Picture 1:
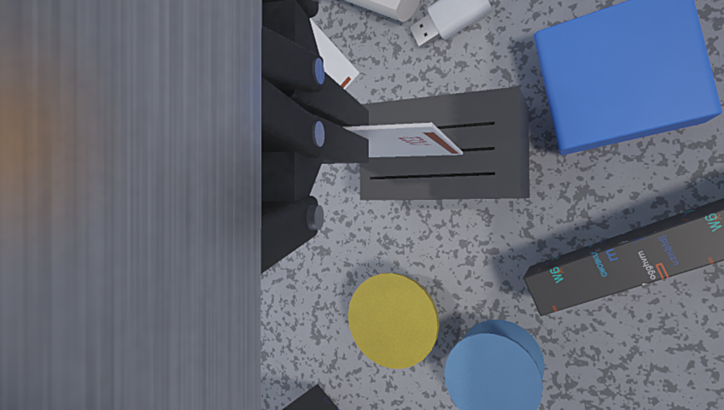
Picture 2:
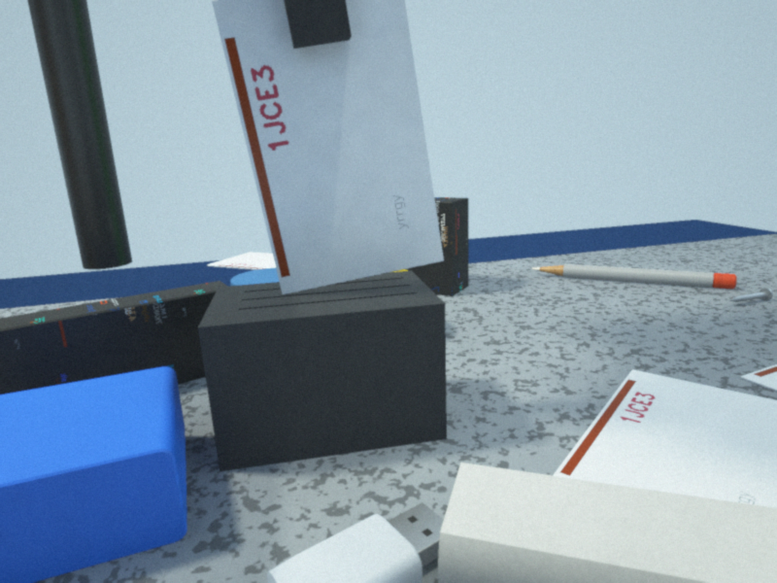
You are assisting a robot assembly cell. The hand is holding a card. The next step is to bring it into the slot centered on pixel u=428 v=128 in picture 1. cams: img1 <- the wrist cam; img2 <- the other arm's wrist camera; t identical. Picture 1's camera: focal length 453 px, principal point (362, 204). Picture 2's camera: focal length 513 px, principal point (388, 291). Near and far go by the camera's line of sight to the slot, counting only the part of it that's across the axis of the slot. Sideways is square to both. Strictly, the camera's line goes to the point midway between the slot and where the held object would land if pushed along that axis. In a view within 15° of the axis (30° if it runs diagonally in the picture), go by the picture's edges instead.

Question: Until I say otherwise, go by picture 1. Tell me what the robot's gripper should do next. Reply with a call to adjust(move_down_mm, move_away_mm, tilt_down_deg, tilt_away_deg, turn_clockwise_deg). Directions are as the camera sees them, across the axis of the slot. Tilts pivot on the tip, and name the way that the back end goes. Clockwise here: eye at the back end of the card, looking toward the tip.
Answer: adjust(-14.9, -6.9, 2, 7, -1)
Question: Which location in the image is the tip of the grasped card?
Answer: (398, 155)
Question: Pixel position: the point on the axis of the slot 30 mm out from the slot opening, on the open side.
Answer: (404, 116)
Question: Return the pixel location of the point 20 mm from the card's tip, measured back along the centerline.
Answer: (386, 151)
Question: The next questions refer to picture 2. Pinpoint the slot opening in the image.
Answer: (330, 300)
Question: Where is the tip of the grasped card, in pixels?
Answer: (364, 277)
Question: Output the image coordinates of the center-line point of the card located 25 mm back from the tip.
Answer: (349, 201)
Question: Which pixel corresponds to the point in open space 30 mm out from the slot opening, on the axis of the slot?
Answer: (323, 201)
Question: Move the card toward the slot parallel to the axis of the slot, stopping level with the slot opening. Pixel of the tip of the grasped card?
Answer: (365, 288)
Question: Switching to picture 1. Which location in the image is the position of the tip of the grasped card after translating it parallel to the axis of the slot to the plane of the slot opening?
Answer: (401, 156)
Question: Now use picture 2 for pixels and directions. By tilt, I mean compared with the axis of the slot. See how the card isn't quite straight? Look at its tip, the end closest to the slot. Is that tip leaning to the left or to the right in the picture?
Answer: Right
